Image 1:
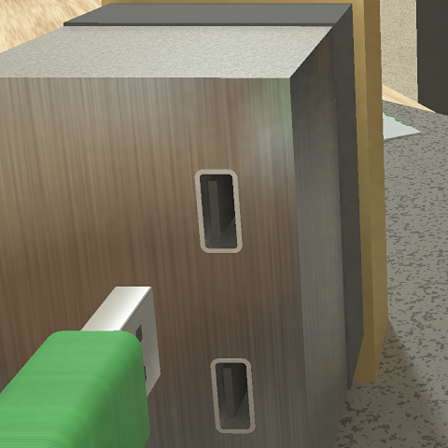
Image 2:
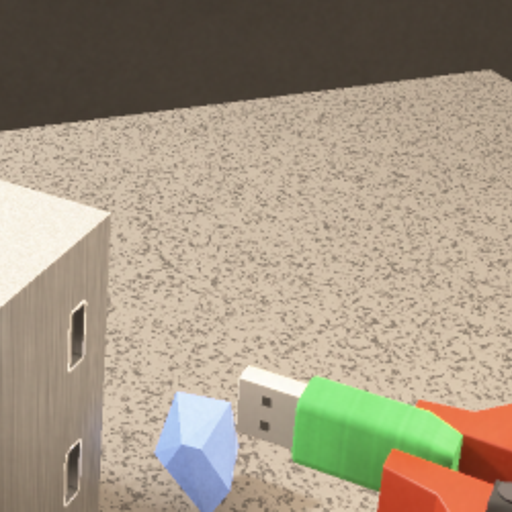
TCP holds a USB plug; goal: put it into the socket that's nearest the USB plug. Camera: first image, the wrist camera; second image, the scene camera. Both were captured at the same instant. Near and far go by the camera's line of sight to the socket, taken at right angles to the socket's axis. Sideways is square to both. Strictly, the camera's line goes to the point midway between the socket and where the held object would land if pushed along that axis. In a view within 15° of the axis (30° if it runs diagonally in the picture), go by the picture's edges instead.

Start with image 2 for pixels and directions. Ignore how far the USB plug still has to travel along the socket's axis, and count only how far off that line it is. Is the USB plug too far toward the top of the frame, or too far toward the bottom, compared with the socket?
Too far toward the bottom
